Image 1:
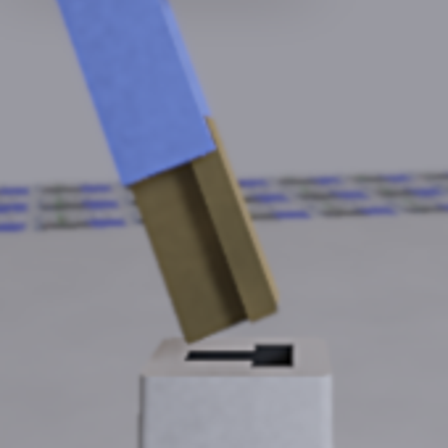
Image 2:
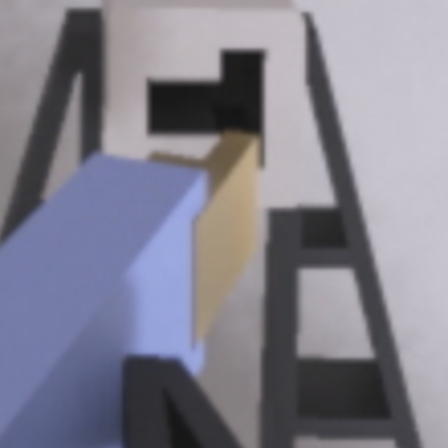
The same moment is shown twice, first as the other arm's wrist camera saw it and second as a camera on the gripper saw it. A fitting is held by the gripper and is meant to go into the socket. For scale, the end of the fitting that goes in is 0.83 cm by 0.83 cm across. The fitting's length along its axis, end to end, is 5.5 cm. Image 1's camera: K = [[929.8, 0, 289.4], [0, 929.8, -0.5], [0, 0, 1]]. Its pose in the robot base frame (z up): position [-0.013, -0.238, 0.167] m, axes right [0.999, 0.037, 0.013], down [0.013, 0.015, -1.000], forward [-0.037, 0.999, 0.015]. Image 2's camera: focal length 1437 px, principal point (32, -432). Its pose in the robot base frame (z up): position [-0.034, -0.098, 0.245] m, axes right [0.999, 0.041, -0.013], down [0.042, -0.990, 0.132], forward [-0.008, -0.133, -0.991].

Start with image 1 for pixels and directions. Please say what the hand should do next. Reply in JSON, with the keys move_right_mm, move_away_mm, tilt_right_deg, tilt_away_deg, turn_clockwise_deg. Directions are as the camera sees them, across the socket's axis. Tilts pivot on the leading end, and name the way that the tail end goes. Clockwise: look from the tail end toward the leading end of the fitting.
{"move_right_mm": 0.5, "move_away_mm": 4.3, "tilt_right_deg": 21, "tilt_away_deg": -2, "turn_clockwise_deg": 0}
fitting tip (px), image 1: (234, 323)
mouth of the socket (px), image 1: (240, 355)
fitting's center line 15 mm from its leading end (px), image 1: (173, 155)
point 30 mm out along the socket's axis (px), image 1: (243, 19)
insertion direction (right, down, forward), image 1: [0.00, 0.99, -0.16]
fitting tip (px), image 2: (205, 180)
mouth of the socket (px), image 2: (205, 107)
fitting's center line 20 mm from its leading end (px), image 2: (119, 294)
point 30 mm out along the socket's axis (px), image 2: (254, 293)
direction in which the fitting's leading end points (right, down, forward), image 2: [0.39, 0.03, 0.92]
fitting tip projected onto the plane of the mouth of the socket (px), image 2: (201, 162)
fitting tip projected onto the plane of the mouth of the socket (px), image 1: (234, 366)
